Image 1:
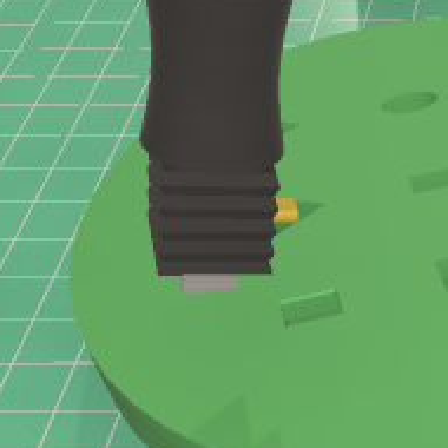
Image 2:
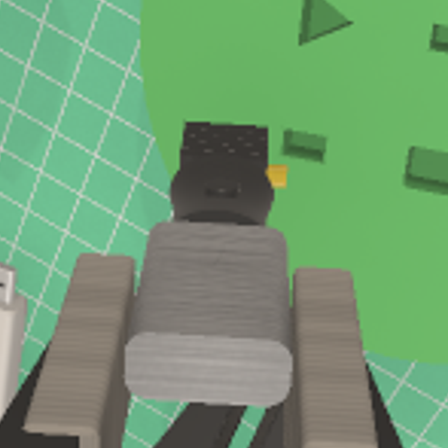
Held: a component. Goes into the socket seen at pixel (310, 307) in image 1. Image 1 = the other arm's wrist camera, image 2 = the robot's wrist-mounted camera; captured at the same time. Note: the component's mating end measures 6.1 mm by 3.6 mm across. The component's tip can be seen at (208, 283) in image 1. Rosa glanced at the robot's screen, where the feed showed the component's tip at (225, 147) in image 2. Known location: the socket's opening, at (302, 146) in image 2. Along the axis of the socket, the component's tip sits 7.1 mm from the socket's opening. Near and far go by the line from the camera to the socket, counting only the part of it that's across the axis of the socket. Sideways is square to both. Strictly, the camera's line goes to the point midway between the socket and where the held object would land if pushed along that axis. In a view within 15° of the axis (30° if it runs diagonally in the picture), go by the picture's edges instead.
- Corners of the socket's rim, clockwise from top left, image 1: (280, 302), (334, 290), (340, 312), (285, 325)
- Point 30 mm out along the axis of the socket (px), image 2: (244, 211)
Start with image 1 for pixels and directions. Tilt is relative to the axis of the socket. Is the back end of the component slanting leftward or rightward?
It slants rightward.
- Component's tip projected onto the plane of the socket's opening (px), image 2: (239, 134)
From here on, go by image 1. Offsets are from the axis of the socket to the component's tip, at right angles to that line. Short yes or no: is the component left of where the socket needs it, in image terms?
Yes
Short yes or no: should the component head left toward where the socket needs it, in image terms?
No
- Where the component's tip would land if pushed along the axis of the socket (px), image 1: (224, 327)
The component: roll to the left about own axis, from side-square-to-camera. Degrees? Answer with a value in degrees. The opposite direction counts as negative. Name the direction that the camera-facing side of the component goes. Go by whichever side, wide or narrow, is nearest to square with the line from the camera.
-8.6
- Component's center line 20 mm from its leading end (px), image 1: (213, 134)
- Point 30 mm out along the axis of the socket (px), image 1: (247, 92)
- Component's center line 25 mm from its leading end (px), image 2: (220, 211)
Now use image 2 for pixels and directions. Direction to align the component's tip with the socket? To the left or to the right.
Right
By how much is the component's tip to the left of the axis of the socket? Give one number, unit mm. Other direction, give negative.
10
